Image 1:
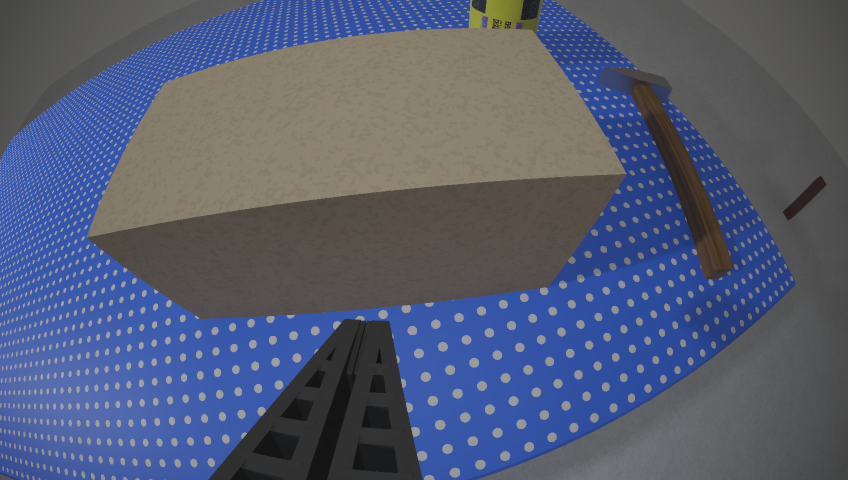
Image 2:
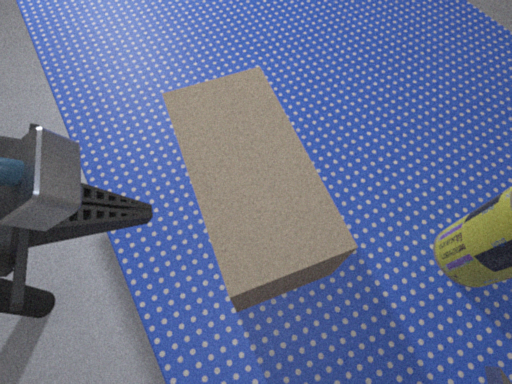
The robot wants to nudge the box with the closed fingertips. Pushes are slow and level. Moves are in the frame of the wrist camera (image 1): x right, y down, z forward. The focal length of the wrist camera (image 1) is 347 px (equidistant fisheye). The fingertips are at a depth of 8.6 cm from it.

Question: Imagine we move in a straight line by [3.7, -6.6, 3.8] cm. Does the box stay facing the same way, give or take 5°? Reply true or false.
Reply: false

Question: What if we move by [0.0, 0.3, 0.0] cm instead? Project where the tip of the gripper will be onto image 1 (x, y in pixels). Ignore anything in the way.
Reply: [369, 350]

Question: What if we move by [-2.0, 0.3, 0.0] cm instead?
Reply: [297, 348]

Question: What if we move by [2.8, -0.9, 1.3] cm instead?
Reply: [470, 296]

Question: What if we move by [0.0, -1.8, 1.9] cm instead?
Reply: [377, 266]

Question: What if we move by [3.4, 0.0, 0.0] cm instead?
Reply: [502, 339]

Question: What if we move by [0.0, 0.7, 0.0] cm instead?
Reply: [370, 365]

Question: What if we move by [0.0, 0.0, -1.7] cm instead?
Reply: [357, 362]

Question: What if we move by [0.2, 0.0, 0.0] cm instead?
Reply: [375, 340]
